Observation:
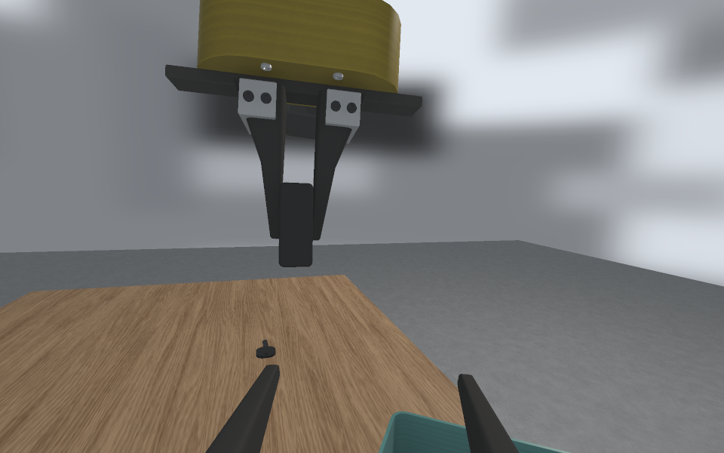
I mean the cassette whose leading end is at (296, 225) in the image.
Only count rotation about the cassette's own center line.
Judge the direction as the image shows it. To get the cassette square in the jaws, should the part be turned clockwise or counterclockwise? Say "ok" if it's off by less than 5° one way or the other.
ok
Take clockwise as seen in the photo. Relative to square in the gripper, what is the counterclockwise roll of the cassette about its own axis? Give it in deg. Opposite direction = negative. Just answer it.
2
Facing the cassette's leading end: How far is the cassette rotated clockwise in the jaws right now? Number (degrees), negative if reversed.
-2
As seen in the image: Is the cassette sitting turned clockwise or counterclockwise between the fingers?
Counterclockwise
